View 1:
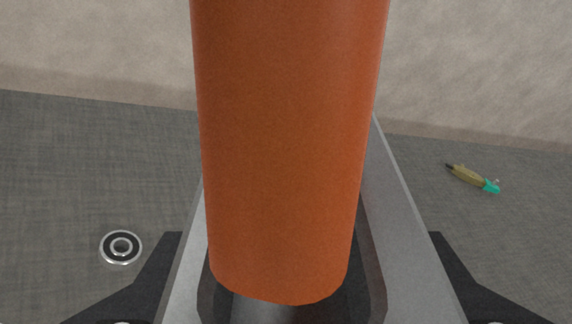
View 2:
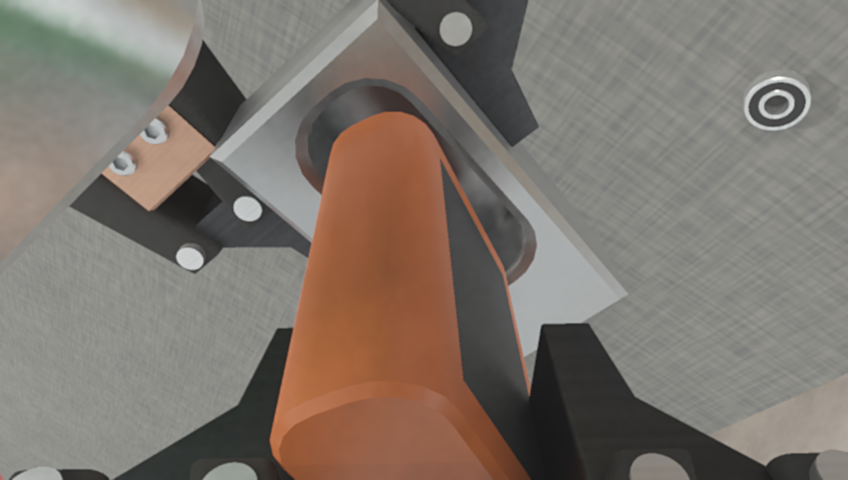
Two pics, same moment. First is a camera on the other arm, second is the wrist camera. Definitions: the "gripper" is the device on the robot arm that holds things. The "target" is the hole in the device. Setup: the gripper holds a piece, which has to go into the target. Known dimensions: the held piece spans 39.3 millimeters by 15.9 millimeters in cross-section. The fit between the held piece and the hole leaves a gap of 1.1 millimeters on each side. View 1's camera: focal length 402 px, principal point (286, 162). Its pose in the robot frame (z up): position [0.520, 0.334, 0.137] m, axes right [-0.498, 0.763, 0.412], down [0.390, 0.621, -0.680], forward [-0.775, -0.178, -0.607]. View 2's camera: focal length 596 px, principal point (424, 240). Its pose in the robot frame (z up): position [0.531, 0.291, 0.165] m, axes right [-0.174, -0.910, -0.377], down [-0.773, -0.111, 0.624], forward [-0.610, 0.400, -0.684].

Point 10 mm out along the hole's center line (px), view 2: (426, 239)
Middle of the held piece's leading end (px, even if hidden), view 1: (301, 198)
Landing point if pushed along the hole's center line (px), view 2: (423, 217)
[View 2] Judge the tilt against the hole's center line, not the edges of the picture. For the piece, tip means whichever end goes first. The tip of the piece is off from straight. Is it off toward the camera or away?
toward
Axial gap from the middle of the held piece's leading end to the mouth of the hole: 1.4 mm
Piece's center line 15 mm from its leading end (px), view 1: (308, 100)
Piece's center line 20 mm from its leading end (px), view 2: (428, 308)
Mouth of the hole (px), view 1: (290, 214)
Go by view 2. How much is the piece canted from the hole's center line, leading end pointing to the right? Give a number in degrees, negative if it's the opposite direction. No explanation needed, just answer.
1
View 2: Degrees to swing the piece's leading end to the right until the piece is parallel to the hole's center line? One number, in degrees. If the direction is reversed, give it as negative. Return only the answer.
-1
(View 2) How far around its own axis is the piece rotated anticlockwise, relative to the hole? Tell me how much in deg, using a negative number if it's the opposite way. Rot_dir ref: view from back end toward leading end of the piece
-14
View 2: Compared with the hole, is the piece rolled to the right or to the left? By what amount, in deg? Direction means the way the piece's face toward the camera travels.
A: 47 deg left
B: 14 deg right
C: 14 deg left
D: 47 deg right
B
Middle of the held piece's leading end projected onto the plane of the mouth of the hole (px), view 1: (301, 206)
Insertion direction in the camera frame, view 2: [-0.05, -0.55, 0.83]
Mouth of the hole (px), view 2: (423, 204)
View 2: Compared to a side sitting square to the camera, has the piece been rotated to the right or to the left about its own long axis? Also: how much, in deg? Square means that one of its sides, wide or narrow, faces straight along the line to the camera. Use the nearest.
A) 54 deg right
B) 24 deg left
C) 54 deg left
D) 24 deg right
B
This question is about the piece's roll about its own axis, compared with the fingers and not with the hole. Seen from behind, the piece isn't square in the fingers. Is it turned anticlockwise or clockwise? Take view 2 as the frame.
anticlockwise
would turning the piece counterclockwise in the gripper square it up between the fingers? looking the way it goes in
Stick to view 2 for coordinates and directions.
no
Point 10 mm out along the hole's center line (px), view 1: (291, 153)
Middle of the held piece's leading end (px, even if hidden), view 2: (424, 222)
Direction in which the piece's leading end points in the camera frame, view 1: [-0.04, 0.86, 0.51]
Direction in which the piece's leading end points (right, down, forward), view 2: [-0.03, -0.58, 0.81]
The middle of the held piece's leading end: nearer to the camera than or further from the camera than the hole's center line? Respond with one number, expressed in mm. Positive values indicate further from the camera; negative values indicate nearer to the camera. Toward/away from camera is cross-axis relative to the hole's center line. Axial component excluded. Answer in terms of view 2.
2.4
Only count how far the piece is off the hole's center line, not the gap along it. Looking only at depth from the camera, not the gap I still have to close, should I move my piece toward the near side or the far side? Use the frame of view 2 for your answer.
Toward the near side.
